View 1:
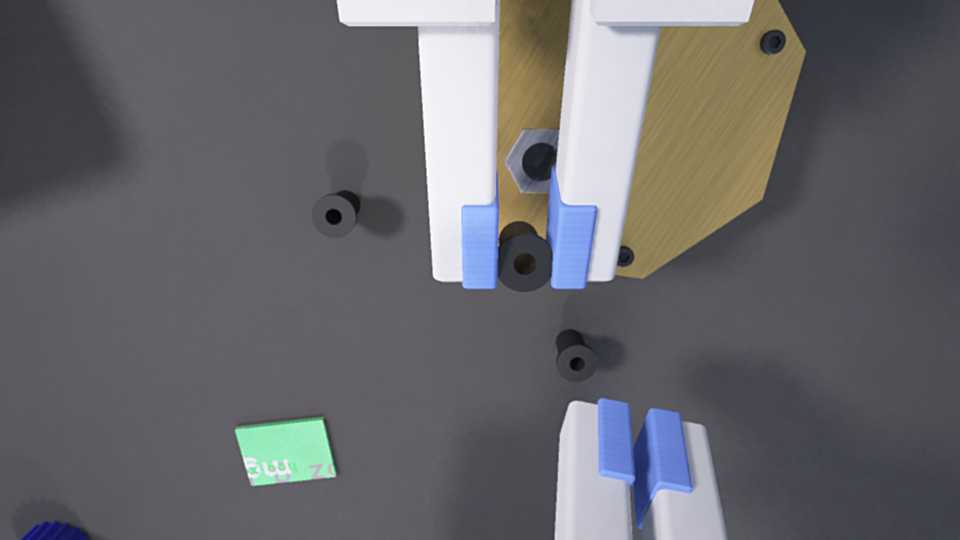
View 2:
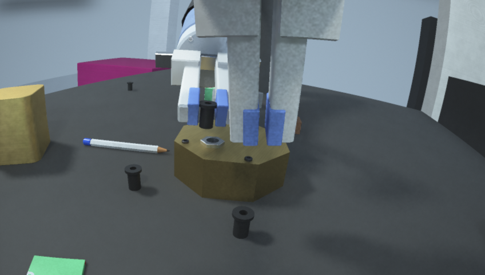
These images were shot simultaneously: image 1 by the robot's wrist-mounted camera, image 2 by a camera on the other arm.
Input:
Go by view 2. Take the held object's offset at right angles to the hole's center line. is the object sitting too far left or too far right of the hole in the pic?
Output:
too far left
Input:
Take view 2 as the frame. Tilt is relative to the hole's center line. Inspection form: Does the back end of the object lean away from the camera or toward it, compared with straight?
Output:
The back end leans 2° toward the camera.
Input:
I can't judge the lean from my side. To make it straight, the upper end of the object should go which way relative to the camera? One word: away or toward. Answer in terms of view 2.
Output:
away
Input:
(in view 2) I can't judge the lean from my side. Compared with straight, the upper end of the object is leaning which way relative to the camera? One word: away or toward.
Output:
toward
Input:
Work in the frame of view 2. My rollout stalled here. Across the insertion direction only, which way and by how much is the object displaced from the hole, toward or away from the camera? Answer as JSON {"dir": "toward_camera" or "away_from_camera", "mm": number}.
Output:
{"dir": "toward_camera", "mm": 16.5}
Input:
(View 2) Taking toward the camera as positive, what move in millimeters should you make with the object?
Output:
-16.5 mm
